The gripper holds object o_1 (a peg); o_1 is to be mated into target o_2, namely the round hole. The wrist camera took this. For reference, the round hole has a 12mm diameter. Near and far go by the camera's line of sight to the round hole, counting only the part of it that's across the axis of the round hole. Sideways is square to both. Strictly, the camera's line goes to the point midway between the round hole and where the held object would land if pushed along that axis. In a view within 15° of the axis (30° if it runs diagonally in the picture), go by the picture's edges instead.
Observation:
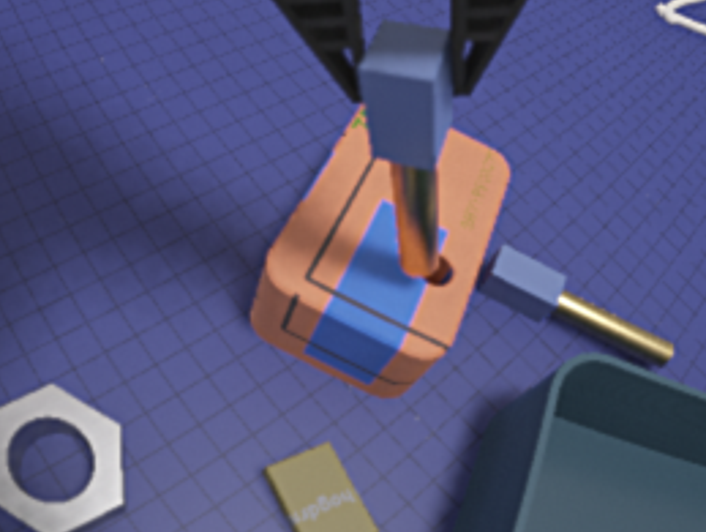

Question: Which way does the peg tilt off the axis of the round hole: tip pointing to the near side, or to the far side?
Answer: far side

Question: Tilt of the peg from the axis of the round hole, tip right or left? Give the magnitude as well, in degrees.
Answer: 17° right

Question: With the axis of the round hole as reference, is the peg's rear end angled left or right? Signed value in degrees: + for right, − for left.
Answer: -17

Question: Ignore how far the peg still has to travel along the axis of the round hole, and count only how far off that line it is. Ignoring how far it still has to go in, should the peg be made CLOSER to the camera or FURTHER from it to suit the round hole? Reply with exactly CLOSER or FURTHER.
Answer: FURTHER

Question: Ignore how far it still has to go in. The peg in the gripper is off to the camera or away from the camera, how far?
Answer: To the camera, 8.3 mm.
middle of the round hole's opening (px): (436, 268)
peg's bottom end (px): (419, 260)
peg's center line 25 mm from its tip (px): (416, 212)
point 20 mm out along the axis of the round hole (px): (460, 235)
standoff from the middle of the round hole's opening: 1.03 cm
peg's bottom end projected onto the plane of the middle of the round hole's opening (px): (408, 276)
